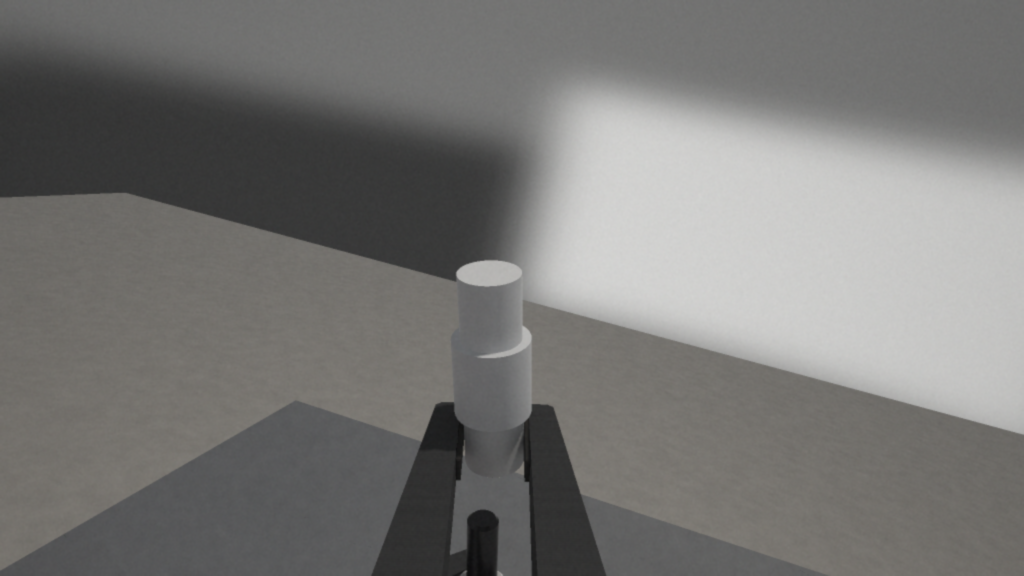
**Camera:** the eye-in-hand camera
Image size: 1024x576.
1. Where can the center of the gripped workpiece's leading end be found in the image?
(494, 458)

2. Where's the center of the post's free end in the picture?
(483, 518)

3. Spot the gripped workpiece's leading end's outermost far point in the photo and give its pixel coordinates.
(494, 440)

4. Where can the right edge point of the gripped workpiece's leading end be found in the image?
(523, 458)

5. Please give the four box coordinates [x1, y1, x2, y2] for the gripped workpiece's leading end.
[465, 440, 523, 478]

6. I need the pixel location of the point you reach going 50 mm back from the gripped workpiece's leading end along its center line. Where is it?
(489, 273)

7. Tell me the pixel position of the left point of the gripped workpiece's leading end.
(465, 459)

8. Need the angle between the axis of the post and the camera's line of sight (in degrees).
50 deg

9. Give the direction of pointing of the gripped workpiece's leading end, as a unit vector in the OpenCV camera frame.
[0.01, 0.91, 0.41]

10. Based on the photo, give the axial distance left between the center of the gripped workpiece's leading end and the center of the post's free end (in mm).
19 mm

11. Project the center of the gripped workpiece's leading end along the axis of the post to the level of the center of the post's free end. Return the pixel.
(492, 522)

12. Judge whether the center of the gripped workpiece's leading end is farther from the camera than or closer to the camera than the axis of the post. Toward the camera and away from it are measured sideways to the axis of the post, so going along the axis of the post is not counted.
closer

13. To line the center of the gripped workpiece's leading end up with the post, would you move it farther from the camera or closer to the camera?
farther

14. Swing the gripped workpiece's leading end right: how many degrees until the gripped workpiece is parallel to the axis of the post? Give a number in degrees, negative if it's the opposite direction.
-3

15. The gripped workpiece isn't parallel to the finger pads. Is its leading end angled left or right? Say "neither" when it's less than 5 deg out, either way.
neither

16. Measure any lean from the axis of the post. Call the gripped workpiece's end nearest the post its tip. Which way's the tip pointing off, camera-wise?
Away from the camera.

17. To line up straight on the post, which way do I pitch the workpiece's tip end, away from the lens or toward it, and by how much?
Toward the lens, 4°
